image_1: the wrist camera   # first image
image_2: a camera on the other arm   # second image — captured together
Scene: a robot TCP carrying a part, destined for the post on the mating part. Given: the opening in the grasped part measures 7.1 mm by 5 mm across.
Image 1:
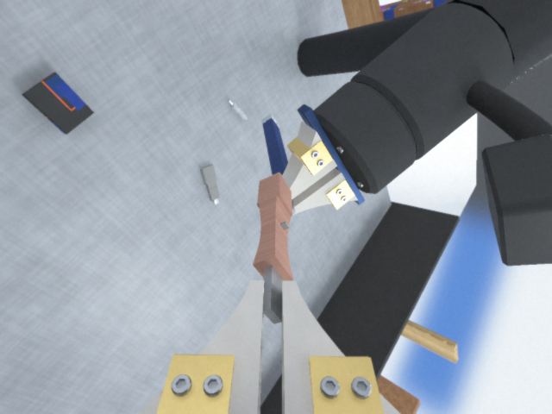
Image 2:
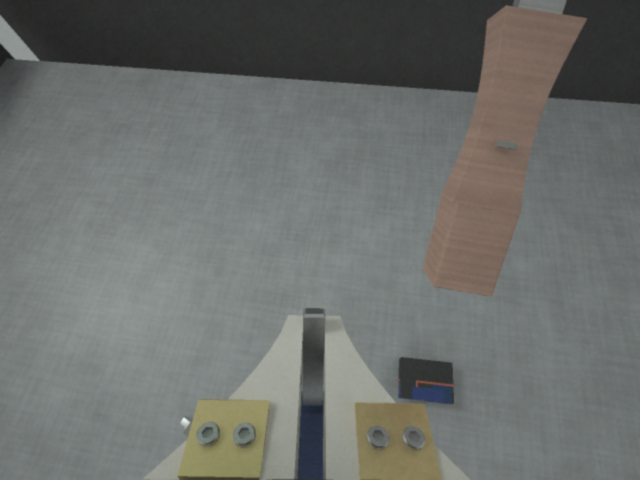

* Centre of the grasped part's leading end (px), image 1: (275, 186)
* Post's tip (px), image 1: (290, 212)
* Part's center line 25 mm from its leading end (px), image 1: (274, 215)
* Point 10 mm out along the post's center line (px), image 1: (293, 222)
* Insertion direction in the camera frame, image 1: [-0.12, -0.67, 0.73]
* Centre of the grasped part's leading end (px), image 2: (454, 281)
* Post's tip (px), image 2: (314, 311)
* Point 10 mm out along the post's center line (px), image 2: (314, 281)
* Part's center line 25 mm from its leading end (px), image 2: (483, 186)
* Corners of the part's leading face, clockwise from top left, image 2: (421, 267), (475, 276), (493, 297), (432, 287)
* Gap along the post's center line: 15.4 mm
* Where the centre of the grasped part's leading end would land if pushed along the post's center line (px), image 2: (445, 331)
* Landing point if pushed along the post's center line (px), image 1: (272, 170)
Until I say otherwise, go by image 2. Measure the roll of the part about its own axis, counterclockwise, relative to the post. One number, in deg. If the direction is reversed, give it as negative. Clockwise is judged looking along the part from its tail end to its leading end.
-5.6
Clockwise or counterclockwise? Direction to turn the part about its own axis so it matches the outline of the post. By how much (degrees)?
5.6° counterclockwise
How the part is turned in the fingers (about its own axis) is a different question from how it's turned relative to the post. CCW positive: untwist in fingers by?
-28.6°
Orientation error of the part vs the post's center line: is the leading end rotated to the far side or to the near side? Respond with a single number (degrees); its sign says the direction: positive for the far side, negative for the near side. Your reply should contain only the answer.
-5.8
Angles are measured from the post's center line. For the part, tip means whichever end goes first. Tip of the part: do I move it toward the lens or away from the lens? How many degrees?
Away from the lens, 5.8°
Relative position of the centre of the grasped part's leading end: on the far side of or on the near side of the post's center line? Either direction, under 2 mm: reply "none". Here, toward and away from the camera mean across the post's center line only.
none
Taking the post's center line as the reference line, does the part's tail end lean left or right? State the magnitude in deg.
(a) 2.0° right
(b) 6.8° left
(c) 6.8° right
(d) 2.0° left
c
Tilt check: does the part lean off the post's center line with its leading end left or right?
Left
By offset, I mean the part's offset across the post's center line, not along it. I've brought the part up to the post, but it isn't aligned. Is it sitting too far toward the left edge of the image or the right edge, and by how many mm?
The right edge, 37.3 mm
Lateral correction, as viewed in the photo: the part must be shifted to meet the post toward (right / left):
Left
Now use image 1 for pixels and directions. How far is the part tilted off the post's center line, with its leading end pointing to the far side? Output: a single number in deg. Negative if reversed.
5.7
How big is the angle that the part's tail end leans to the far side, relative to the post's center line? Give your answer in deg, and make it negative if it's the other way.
-5.7
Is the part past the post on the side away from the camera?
No
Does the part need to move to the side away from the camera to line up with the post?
Yes
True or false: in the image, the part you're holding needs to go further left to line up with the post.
False
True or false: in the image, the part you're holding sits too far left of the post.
True
